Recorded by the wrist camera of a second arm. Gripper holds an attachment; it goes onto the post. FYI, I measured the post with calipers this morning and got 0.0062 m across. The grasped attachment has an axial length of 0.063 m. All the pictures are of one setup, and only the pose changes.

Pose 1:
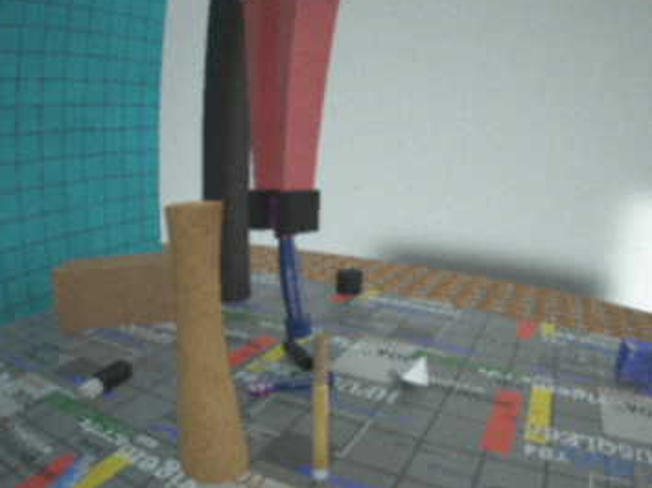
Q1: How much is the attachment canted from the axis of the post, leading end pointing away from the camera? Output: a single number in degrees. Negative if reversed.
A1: 2

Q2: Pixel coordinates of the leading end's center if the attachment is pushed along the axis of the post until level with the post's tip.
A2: [299, 336]

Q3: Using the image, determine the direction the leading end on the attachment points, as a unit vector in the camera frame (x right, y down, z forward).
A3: [0.07, 0.89, 0.46]

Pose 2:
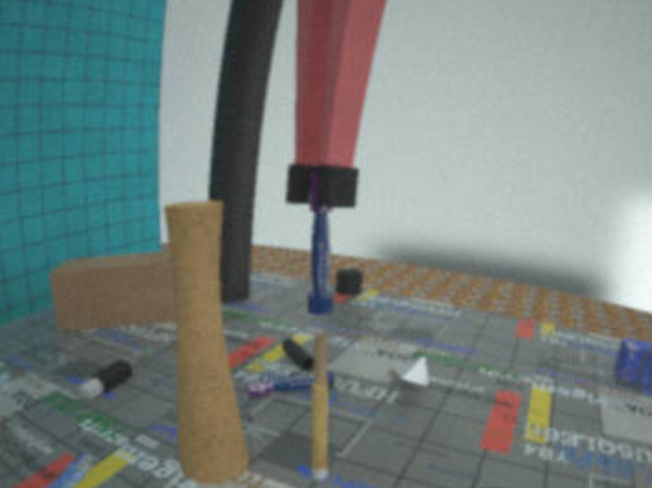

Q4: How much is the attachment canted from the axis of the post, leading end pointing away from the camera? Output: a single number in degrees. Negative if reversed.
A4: -1

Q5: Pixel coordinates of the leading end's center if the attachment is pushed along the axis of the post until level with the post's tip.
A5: [320, 332]

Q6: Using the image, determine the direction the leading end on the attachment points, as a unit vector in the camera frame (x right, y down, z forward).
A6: [-0.03, 0.92, 0.39]

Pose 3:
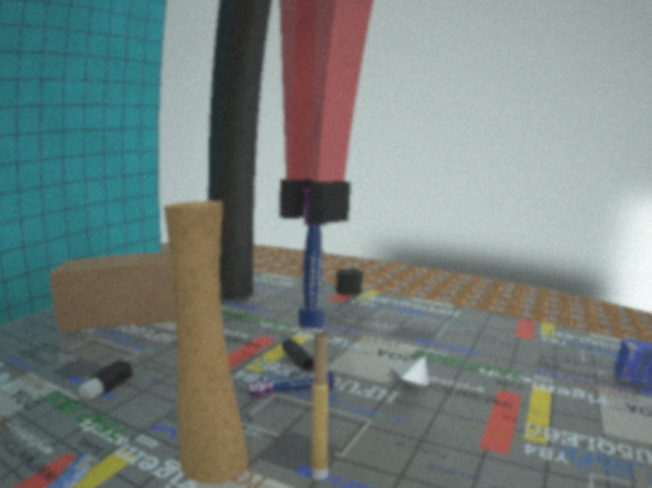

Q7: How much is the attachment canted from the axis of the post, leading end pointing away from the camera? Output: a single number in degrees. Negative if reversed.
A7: -6

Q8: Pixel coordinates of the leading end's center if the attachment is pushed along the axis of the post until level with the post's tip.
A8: [311, 334]

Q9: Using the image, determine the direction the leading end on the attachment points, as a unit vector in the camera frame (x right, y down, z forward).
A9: [-0.06, 0.95, 0.30]

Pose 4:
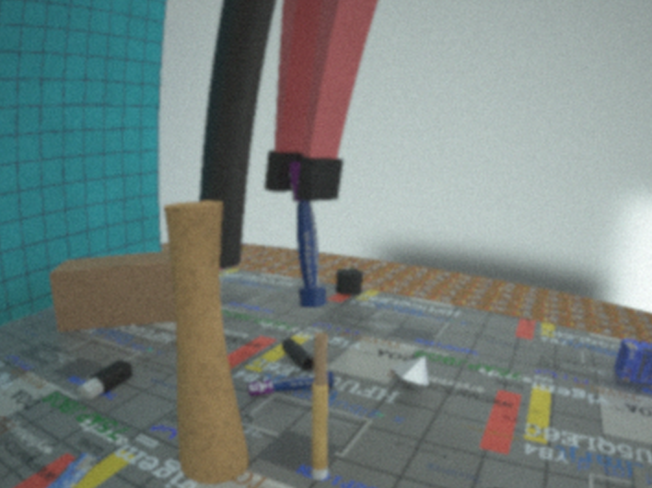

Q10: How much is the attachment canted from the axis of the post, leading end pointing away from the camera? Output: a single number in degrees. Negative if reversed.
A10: -6

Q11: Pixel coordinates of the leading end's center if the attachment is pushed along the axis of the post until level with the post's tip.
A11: [312, 337]

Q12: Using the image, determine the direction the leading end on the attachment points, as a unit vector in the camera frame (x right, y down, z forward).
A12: [0.06, 0.95, 0.32]

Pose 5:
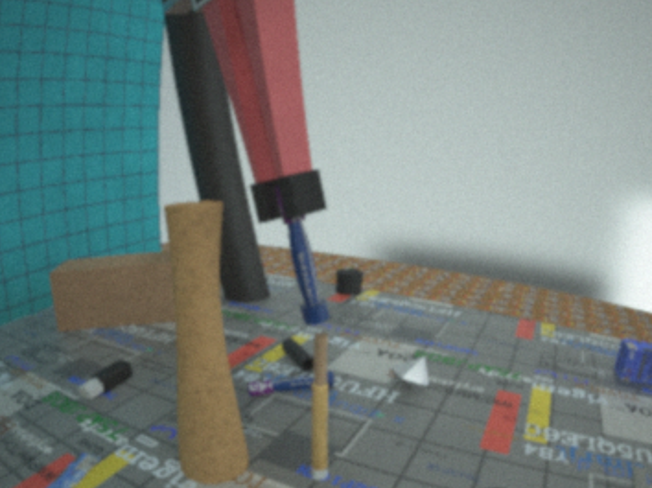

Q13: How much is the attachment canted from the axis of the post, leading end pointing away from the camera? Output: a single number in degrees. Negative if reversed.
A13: -2

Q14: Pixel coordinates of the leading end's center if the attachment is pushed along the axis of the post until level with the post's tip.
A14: [316, 335]

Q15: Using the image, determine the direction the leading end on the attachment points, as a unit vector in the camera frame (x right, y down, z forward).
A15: [0.18, 0.90, 0.39]

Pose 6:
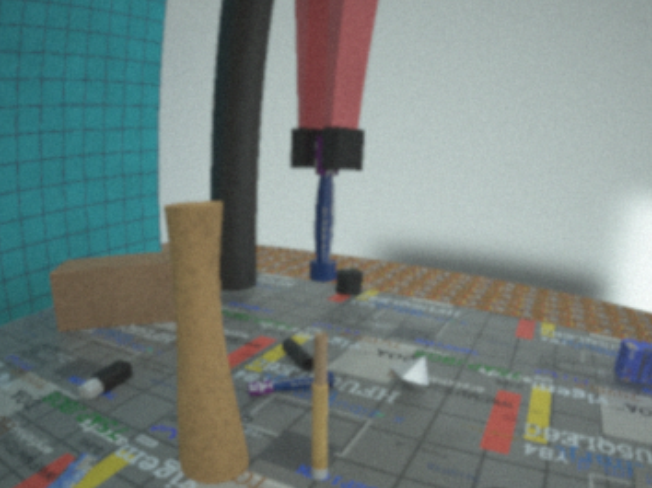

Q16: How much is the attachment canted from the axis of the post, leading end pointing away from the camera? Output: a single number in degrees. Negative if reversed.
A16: 0

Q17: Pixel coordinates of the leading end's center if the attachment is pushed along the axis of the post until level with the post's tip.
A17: [321, 334]

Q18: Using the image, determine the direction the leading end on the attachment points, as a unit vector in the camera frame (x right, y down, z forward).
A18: [-0.06, 0.91, 0.41]

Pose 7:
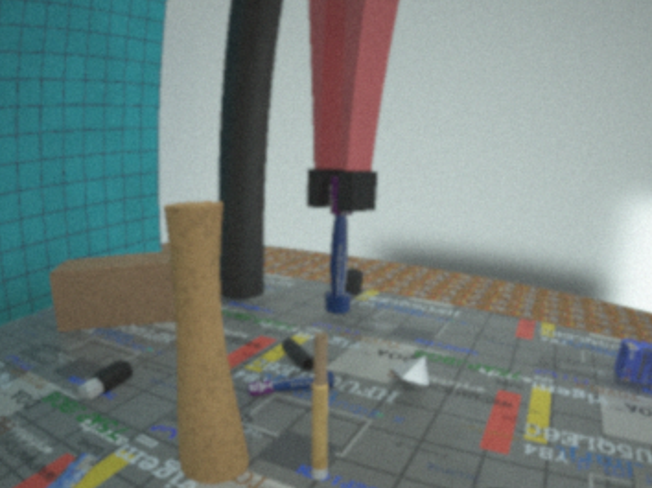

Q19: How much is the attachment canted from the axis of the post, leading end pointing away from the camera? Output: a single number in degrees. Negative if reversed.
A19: 1

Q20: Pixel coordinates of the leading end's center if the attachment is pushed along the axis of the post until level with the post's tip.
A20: [336, 327]

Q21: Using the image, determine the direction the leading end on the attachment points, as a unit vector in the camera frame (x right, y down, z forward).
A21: [-0.06, 0.90, 0.43]

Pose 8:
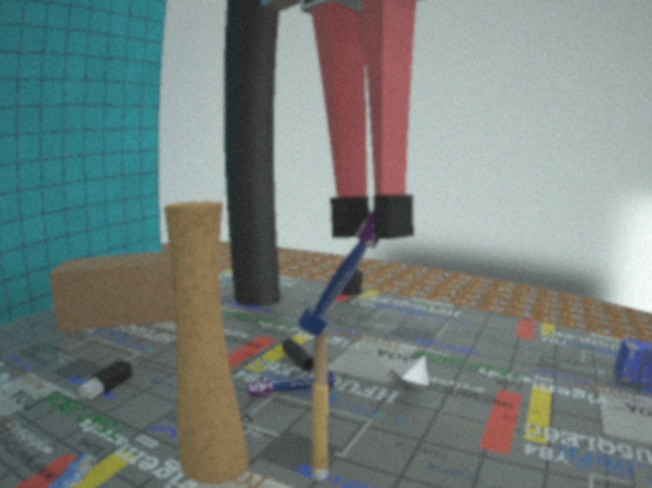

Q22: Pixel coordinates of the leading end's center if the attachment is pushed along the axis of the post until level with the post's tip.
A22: [308, 339]

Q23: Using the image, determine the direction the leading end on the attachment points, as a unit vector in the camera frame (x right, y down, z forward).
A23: [-0.55, 0.78, 0.30]
